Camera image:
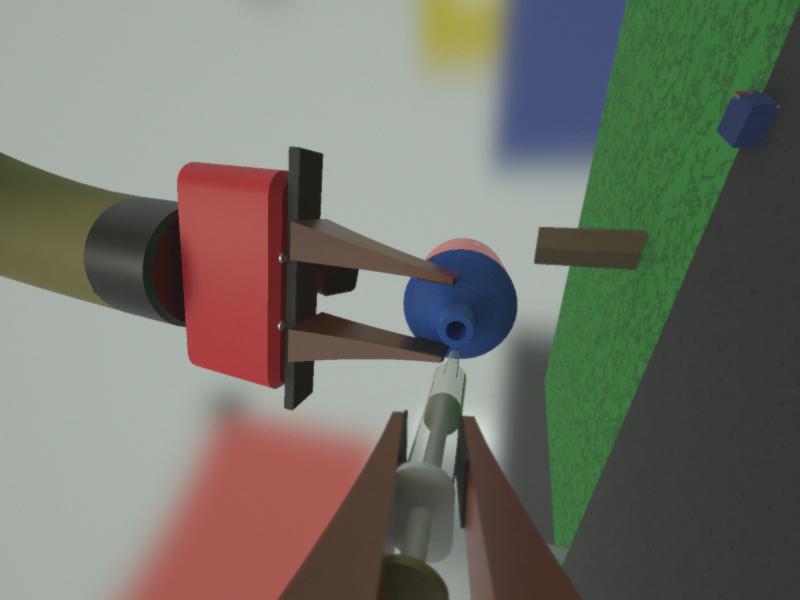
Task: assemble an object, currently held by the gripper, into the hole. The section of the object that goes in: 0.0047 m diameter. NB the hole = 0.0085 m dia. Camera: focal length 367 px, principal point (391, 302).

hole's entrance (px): (456, 330)
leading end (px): (454, 354)
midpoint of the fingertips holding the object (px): (431, 441)
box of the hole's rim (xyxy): [445, 320, 466, 340]
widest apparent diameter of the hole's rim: 21 px
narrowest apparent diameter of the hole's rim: 20 px
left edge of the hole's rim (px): (445, 329)
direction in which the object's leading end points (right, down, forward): [0.24, -0.26, 0.93]
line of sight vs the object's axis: 23.7 deg
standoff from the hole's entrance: 10.8 mm
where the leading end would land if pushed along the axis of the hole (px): (455, 344)
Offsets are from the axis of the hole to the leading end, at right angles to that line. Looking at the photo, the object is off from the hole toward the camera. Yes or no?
No
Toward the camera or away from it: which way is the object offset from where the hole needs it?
Away
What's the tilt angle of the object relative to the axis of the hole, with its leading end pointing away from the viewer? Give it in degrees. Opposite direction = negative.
-0.9
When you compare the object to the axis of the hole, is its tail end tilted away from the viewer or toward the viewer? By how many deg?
away, 0.9 deg
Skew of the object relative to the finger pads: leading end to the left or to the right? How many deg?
right, 8.0 deg
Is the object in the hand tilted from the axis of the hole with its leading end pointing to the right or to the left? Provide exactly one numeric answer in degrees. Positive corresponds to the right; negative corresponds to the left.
2.4
